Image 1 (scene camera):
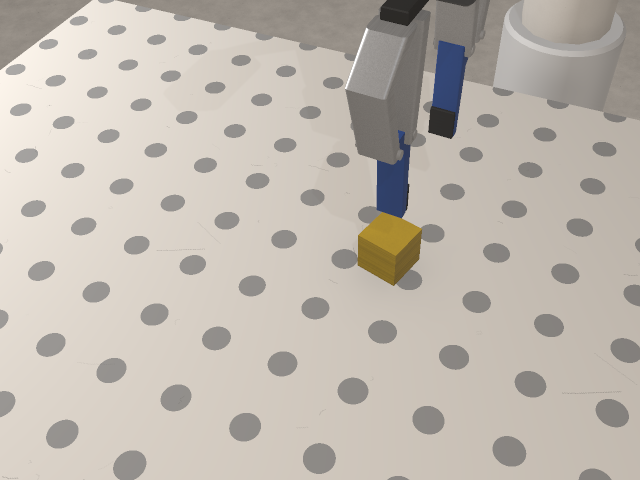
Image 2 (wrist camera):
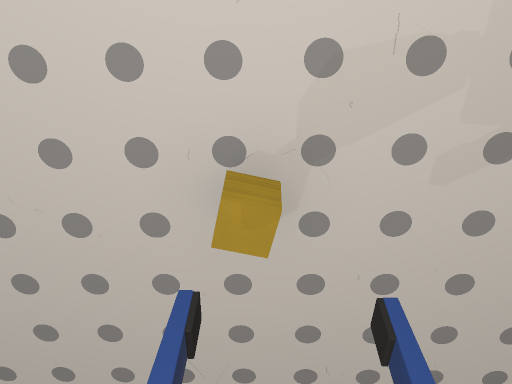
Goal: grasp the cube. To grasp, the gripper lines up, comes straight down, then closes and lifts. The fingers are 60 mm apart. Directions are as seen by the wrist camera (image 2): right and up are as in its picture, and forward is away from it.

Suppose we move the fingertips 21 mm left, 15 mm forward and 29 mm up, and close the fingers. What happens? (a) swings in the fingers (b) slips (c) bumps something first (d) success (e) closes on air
e

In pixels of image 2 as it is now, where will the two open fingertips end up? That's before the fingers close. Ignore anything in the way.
(150, 218) and (306, 223)
